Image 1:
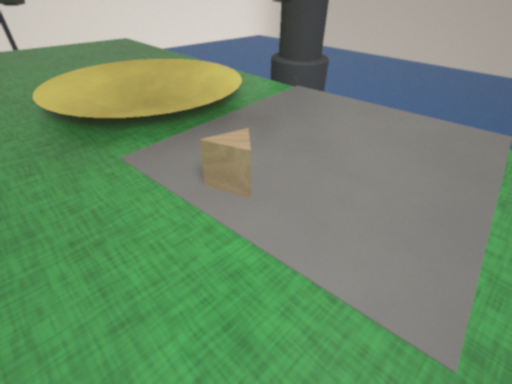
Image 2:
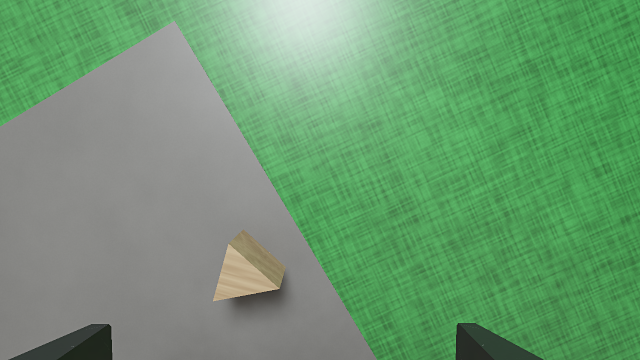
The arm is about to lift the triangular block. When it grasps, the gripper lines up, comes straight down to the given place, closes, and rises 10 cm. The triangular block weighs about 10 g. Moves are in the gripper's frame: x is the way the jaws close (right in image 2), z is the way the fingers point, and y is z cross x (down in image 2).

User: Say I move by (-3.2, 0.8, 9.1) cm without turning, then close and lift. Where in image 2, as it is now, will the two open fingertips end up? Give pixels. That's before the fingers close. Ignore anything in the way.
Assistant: (148, 272) and (335, 272)

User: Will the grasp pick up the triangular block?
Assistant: Yes.
